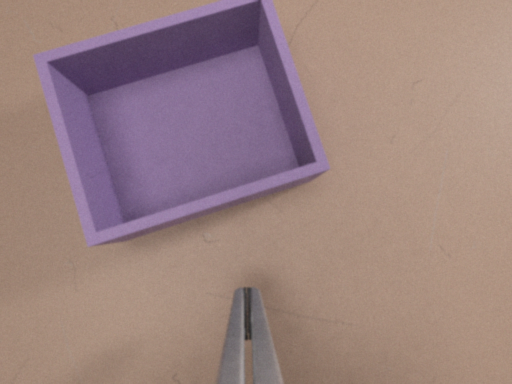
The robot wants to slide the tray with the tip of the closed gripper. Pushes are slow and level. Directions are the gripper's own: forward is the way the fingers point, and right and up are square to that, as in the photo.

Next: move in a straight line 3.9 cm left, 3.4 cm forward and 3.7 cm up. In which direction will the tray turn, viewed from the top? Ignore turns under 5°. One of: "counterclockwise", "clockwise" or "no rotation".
clockwise
